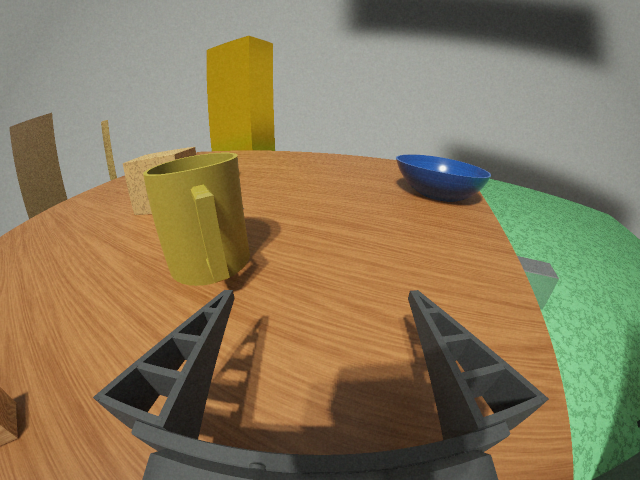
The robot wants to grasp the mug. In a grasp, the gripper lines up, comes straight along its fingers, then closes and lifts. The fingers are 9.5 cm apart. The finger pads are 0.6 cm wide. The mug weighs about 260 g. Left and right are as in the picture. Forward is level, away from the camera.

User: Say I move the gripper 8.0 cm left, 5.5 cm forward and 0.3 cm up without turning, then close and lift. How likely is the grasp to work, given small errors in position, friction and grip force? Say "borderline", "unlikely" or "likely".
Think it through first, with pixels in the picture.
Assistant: Open fingertips: (162, 240) and (274, 240)
Their height above the table: 4.5 cm
Way in: clear.
The fingers overlap it by 1.9 cm from their tips.
Width at the pads: 1.4 cm
Once gripped, the pads press on it head-on.
Weight: about 260 g
Center of mass: (201, 223)
The pads can hold that.
Answer: likely

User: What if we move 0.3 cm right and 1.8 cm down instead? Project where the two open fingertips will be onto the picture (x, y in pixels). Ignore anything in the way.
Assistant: (244, 317) and (406, 317)

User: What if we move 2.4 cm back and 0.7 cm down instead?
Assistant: (224, 336) and (418, 336)

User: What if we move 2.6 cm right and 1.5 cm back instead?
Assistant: (277, 316) and (460, 309)

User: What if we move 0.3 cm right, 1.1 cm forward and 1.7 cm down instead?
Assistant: (247, 303) and (402, 303)

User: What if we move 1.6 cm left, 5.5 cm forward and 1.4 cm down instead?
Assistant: (237, 260) and (363, 261)

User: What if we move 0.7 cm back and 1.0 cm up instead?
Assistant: (226, 289) and (416, 289)

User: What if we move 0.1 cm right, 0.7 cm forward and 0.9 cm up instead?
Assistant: (236, 273) and (411, 273)
